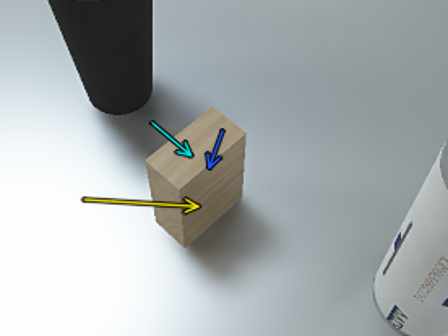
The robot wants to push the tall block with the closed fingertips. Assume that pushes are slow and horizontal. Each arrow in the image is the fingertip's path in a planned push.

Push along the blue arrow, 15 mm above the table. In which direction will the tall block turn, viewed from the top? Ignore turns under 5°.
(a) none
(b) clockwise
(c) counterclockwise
a
